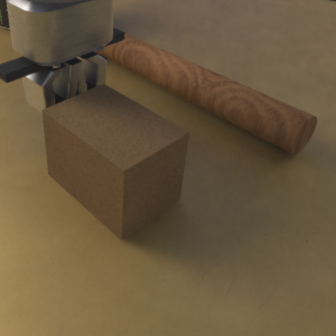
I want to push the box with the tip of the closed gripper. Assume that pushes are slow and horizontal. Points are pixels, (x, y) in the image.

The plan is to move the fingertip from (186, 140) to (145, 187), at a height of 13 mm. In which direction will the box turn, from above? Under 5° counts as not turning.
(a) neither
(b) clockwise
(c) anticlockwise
b
